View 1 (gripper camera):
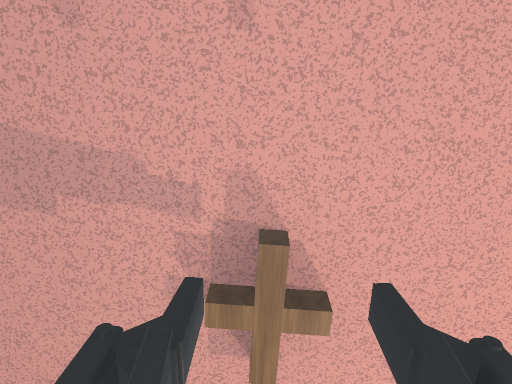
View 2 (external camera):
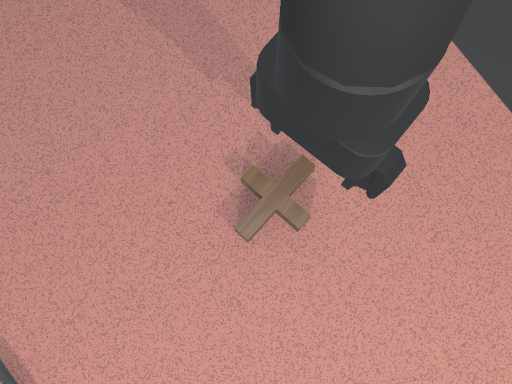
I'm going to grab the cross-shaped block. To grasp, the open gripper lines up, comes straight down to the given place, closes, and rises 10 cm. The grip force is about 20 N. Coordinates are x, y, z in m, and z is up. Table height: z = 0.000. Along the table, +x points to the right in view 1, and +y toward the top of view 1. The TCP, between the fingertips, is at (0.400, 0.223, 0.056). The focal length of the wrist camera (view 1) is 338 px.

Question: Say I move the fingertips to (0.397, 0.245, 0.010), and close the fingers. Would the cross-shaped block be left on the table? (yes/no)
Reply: yes

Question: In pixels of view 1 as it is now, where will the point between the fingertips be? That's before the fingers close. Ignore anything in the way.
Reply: (275, 203)

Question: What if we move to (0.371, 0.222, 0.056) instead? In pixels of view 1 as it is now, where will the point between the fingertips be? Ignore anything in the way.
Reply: (209, 298)

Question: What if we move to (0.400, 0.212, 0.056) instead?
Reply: (285, 324)

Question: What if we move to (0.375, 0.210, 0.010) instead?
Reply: (232, 267)

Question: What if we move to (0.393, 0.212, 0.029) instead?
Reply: (268, 285)

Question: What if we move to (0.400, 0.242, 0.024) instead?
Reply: (283, 218)
